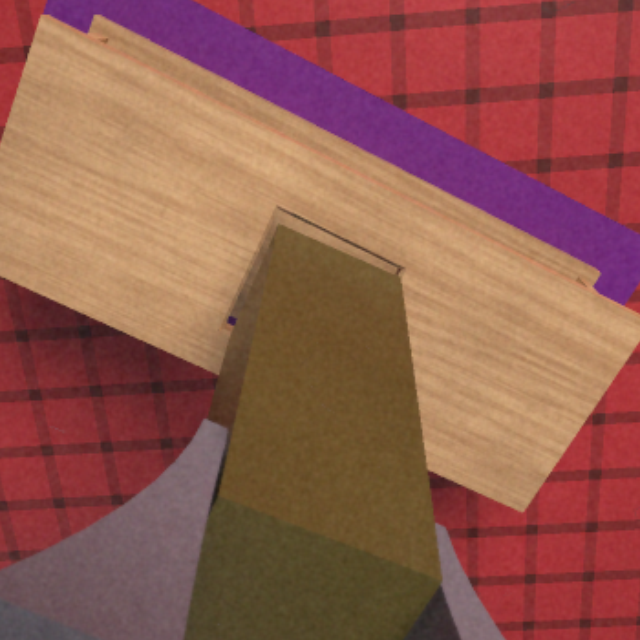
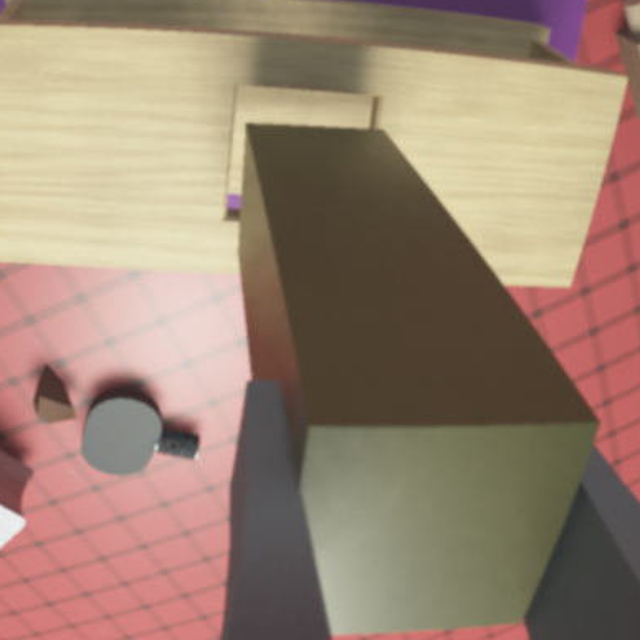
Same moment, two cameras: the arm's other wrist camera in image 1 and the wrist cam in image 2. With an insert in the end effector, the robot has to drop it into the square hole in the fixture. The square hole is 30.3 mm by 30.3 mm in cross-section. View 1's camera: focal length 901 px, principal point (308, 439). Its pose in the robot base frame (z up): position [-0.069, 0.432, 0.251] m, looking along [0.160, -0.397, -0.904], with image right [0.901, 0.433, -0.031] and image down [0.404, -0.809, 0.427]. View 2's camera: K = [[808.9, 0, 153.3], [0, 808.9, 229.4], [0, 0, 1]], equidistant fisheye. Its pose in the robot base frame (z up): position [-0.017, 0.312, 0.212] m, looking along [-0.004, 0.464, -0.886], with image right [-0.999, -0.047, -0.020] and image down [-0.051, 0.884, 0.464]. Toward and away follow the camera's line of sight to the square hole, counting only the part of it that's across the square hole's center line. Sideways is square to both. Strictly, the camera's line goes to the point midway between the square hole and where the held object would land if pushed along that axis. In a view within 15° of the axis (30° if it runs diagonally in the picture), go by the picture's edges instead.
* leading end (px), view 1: (313, 307)
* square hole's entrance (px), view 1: (310, 300)
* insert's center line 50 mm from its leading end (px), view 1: (302, 424)
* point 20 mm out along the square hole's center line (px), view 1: (307, 328)
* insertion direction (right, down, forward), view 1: [0.03, -0.43, 0.90]
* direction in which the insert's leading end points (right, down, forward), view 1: [0.04, -0.51, 0.86]
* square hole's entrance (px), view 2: (302, 158)
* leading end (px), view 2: (309, 192)
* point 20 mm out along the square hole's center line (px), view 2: (317, 198)
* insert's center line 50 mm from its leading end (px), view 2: (353, 308)
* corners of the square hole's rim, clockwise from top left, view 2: (238, 86), (380, 97), (359, 225), (225, 218)
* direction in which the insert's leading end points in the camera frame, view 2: [0.05, -0.38, 0.92]
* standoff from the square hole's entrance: 12.2 mm
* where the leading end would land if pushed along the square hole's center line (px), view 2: (301, 168)
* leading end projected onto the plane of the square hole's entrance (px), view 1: (314, 292)
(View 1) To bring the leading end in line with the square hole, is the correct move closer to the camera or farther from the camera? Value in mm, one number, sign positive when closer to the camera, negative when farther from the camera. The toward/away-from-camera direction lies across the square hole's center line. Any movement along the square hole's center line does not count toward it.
-2.1
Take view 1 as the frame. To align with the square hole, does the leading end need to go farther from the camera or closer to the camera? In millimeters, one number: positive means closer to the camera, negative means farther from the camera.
-2.1
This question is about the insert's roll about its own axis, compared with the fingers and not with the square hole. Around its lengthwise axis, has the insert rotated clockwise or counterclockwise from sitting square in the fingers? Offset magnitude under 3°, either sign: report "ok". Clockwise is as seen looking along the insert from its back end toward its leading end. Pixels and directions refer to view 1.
ok
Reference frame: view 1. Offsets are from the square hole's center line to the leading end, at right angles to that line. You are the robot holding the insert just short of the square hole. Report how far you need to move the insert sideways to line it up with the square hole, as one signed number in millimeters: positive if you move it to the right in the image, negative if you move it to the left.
-0.7 mm
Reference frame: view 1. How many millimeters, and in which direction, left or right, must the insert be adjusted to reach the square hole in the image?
0.7 mm, left
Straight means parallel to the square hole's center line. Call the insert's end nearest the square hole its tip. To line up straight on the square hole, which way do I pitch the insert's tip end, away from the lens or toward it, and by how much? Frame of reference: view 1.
Away from the lens, 5°
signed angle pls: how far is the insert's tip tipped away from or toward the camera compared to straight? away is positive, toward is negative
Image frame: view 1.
-5°
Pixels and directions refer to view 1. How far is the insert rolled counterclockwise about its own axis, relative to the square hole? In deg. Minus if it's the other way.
2
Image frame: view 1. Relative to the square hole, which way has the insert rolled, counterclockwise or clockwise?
counterclockwise
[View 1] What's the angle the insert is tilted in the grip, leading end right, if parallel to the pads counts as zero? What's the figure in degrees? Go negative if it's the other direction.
-3
